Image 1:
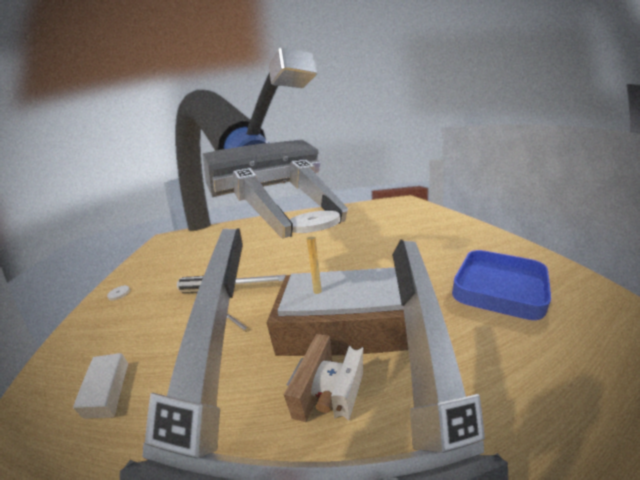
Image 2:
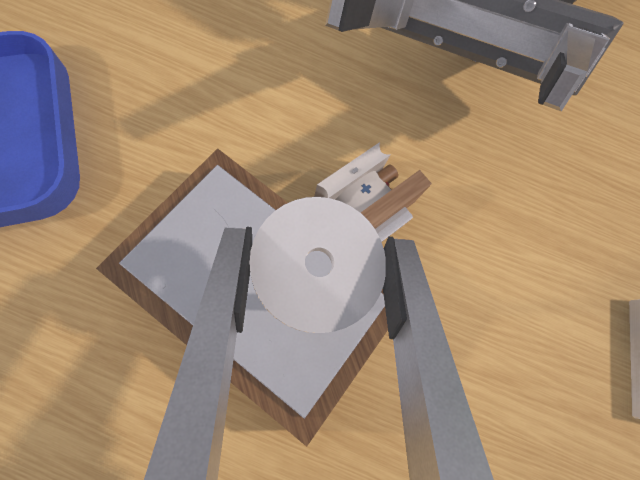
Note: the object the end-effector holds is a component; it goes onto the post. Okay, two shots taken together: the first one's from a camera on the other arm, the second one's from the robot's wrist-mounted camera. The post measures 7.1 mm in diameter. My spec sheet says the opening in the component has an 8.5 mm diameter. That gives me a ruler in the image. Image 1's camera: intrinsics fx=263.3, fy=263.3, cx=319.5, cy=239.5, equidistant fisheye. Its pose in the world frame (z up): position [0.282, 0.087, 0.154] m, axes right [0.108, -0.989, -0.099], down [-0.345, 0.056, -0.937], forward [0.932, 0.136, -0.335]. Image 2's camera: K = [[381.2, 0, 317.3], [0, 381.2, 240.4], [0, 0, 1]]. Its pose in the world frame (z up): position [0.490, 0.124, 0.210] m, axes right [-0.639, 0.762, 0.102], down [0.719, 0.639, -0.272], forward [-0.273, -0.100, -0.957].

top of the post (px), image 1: [311, 237]
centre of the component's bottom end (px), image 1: [313, 224]
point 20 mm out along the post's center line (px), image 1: [308, 212]
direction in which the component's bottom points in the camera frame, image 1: [0.16, 0.93, 0.33]
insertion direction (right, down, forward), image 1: [0.10, 0.94, 0.34]
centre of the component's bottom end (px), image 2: [317, 264]
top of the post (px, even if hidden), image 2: [315, 287]
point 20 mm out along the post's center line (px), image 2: [322, 276]
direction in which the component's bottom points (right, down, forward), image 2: [-0.15, 0.23, 0.96]
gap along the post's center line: 12 mm
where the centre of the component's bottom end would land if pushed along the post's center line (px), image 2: [313, 272]
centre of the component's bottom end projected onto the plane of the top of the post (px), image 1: [315, 239]
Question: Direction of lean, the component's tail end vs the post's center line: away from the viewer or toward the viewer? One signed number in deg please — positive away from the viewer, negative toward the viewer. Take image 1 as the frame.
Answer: +1
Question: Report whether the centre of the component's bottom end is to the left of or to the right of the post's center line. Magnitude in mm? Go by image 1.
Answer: 3 mm right
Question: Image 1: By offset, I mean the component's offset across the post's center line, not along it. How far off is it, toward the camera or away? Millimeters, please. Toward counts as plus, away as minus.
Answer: +4 mm
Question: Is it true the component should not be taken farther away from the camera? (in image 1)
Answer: No
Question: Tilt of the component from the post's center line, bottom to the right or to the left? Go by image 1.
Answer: right
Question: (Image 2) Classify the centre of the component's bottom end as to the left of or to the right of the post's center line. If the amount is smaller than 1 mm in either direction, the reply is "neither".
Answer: neither
